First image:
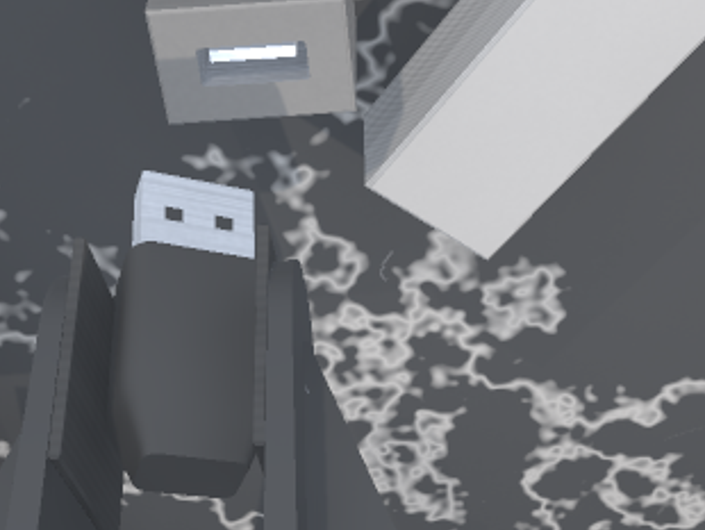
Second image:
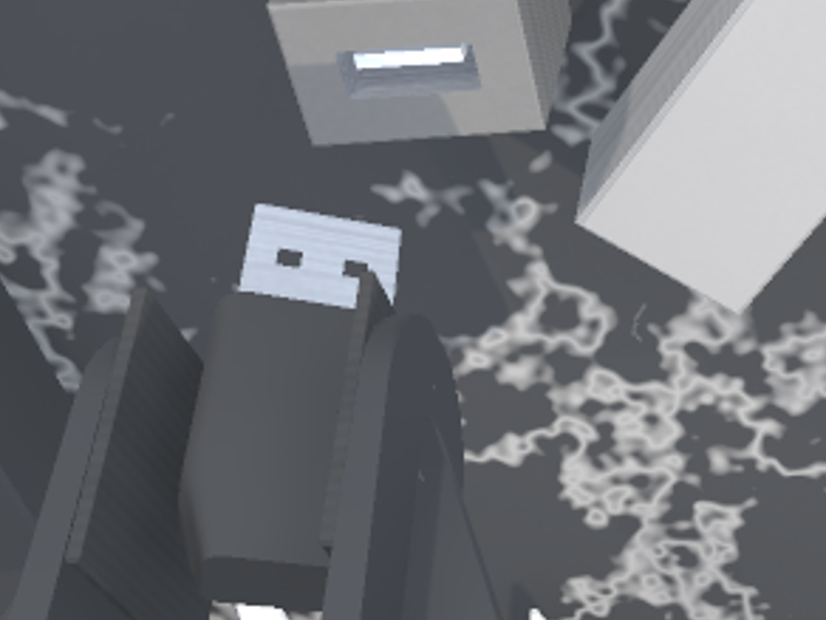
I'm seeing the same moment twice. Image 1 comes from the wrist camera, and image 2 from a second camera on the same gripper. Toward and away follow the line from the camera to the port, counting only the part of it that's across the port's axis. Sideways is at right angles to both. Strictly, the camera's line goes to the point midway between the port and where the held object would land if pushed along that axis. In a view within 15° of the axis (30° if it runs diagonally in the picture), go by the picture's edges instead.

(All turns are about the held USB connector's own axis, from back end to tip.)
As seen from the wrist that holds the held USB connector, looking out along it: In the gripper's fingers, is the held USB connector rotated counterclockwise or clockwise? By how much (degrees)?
clockwise, 24.6°
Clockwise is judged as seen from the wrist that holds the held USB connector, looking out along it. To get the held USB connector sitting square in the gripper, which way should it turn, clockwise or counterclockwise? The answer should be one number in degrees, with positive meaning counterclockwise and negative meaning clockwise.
24.6
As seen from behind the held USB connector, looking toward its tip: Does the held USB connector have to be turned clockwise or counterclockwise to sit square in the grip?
counterclockwise
